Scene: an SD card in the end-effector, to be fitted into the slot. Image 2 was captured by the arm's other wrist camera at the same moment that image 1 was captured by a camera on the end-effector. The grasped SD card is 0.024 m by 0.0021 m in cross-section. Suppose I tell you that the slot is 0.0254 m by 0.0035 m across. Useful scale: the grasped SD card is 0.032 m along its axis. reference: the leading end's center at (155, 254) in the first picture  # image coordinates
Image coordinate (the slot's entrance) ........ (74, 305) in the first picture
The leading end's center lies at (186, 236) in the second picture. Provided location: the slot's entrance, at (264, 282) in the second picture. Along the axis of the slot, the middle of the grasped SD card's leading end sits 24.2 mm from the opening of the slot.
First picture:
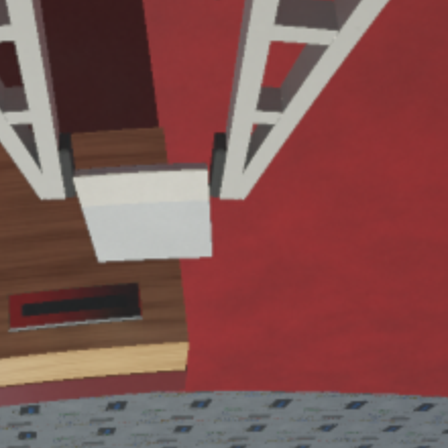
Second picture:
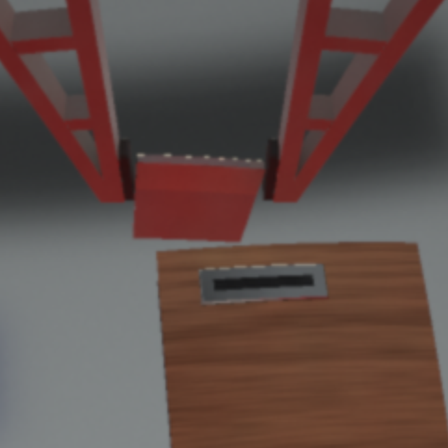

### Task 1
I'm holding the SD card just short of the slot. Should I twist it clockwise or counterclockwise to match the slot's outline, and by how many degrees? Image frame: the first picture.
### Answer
Counterclockwise, 5 degrees.
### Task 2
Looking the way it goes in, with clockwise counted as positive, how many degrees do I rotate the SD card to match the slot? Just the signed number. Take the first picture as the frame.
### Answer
-5
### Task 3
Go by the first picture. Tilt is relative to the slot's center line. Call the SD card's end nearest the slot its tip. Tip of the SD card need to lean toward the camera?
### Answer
No
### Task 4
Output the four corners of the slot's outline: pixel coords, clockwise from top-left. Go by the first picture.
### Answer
(21, 304), (126, 294), (127, 306), (21, 317)
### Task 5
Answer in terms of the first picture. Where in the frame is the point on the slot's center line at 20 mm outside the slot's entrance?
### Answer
(67, 267)
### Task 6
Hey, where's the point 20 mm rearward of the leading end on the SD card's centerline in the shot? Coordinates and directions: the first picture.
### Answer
(146, 204)
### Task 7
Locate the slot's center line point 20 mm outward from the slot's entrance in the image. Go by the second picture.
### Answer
(270, 244)
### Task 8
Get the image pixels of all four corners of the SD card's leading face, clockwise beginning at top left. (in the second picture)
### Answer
(132, 231), (240, 235), (240, 243), (132, 239)
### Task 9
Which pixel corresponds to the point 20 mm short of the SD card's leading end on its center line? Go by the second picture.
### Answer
(195, 192)
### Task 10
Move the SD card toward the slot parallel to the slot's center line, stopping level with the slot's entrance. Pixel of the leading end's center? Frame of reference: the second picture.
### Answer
(188, 283)
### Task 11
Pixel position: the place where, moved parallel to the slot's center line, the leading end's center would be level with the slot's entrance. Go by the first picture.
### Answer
(153, 302)
